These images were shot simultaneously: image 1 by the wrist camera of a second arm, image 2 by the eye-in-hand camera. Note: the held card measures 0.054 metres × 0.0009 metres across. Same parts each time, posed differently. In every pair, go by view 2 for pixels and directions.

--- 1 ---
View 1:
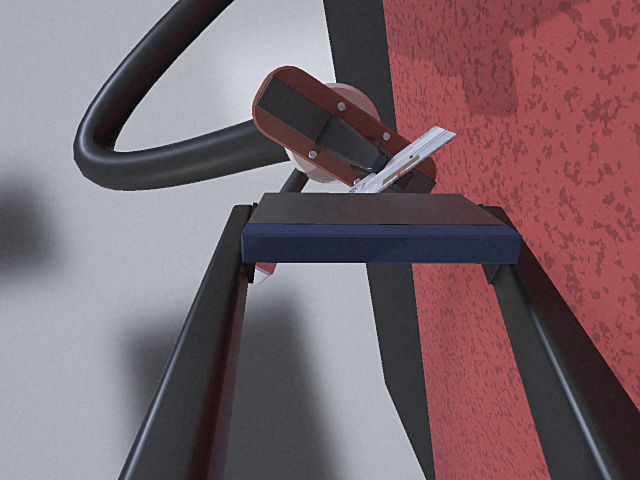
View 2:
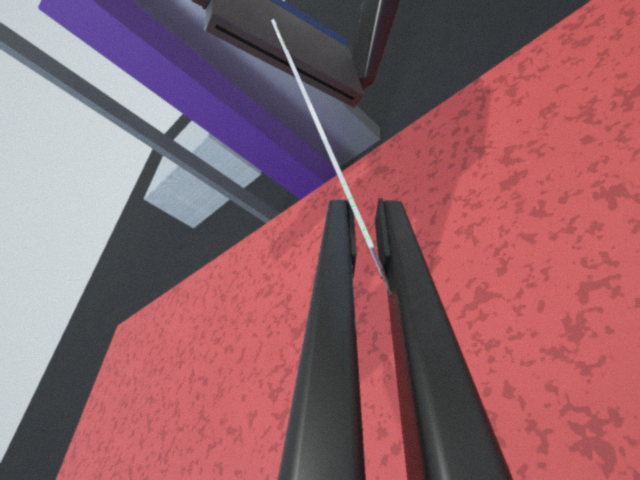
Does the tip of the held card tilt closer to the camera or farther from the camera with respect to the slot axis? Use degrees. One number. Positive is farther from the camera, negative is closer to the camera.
-5
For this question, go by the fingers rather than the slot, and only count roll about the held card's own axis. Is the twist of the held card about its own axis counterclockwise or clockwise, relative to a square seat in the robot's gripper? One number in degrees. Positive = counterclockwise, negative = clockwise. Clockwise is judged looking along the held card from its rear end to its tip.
+19
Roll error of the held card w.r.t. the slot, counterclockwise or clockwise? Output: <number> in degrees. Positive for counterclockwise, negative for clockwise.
-39
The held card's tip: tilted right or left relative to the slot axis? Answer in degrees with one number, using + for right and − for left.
-9
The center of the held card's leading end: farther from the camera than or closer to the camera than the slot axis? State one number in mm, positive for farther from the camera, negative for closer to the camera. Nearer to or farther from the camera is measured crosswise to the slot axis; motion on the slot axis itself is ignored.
+7
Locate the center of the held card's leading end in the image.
(301, 87)
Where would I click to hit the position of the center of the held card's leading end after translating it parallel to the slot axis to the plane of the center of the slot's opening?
(300, 82)

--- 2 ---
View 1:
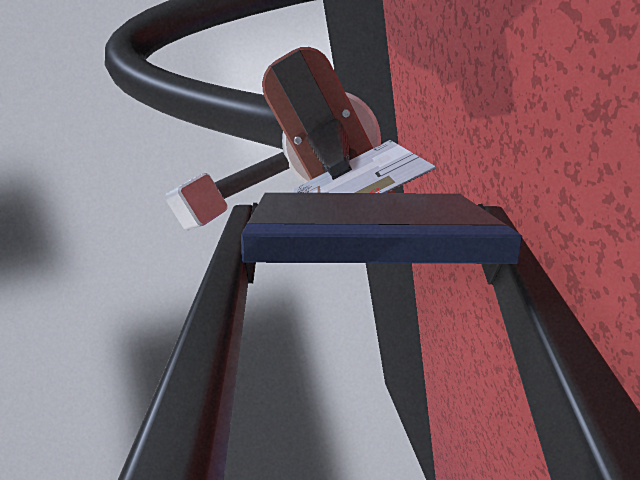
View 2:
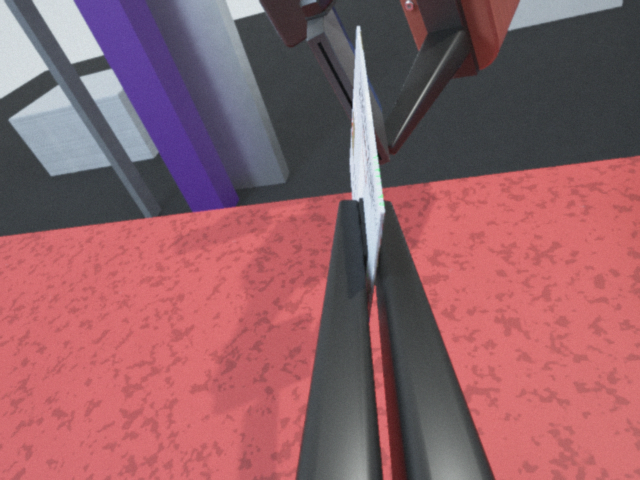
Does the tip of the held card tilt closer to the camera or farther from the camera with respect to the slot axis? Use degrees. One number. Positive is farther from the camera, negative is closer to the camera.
0
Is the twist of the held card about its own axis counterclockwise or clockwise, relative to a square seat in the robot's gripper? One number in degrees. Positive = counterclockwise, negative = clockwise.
+2
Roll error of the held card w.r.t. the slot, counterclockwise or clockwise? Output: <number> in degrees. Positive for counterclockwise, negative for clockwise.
-27
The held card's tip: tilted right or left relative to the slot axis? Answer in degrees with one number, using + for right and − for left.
0
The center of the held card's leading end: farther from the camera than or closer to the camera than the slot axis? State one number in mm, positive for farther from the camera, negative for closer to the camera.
-3
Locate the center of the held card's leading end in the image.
(354, 102)
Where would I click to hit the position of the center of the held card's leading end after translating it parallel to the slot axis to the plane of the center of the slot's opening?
(354, 101)

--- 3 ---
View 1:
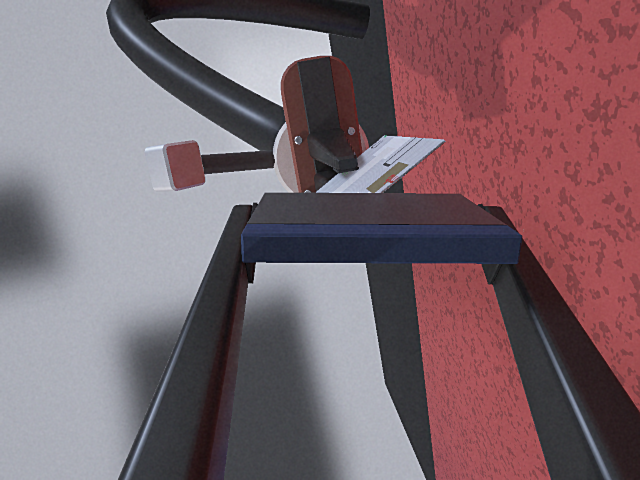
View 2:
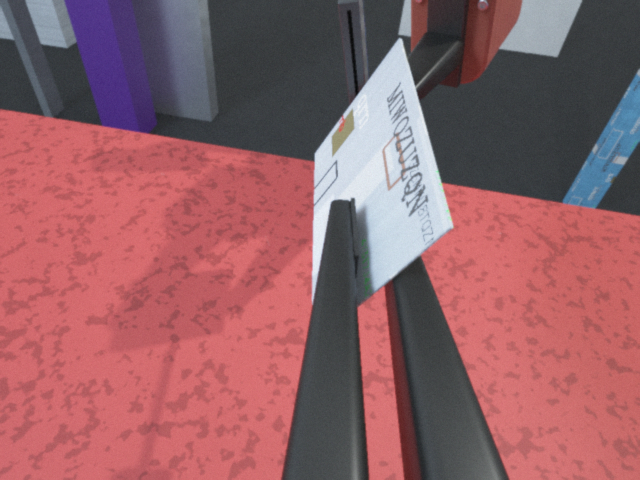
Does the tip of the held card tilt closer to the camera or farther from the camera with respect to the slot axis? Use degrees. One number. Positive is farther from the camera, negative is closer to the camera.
+4
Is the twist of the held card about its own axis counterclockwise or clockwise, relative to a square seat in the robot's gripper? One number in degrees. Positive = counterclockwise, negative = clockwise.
-30
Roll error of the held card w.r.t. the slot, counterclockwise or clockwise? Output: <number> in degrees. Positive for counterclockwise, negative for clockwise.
-40
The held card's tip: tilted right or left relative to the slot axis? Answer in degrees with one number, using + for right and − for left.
-3
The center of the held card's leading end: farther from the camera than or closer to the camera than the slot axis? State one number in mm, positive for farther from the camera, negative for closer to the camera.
+5
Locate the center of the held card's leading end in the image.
(353, 102)
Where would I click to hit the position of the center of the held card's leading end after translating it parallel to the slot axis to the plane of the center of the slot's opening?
(353, 97)

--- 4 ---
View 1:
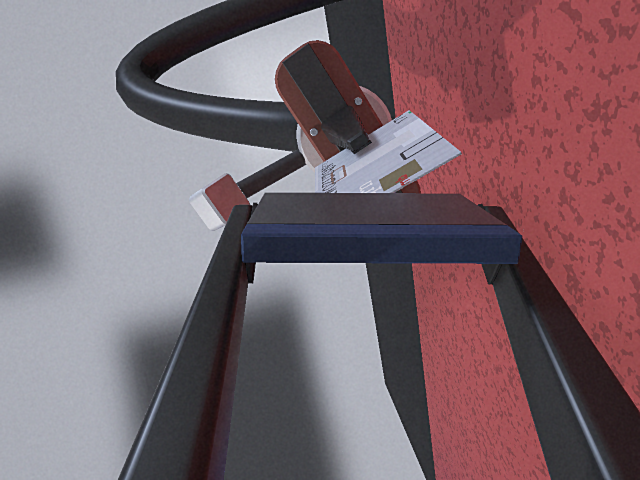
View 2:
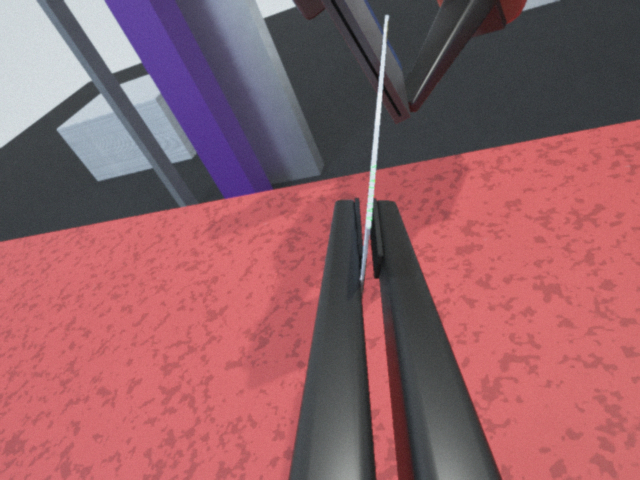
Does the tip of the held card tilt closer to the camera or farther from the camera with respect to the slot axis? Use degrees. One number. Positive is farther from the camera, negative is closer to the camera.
-2
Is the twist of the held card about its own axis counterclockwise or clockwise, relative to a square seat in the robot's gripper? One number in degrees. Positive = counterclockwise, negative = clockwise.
+2
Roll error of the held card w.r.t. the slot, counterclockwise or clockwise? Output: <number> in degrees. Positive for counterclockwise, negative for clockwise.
-32
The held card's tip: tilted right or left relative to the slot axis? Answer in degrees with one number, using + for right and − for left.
+6
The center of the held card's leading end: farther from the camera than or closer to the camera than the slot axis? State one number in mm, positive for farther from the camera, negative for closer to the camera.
+8
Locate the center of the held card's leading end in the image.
(379, 91)
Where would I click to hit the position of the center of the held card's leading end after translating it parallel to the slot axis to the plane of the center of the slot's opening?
(378, 79)

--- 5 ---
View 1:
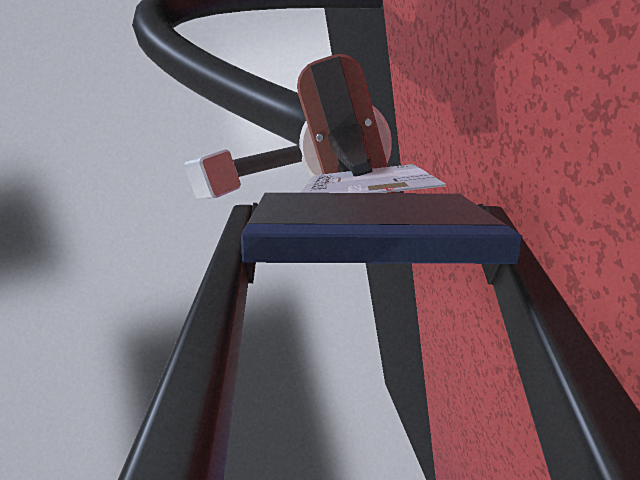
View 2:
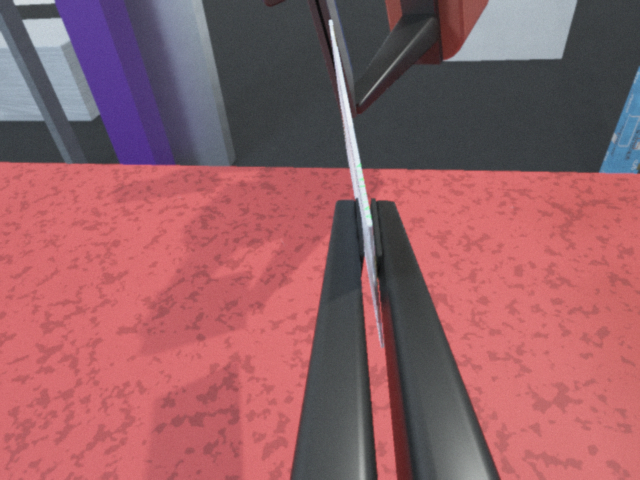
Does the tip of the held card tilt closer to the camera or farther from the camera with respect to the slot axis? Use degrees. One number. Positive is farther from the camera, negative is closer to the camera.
-3
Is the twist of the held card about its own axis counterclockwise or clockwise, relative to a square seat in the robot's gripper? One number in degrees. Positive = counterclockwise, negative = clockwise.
+10
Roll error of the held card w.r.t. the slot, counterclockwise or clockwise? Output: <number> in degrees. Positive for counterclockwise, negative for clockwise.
-7
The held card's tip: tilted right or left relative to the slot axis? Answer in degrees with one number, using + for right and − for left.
-4
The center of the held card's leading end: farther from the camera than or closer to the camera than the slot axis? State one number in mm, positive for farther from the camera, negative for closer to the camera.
+4
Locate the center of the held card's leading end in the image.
(340, 94)
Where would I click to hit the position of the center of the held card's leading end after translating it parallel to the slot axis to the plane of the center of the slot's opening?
(339, 64)
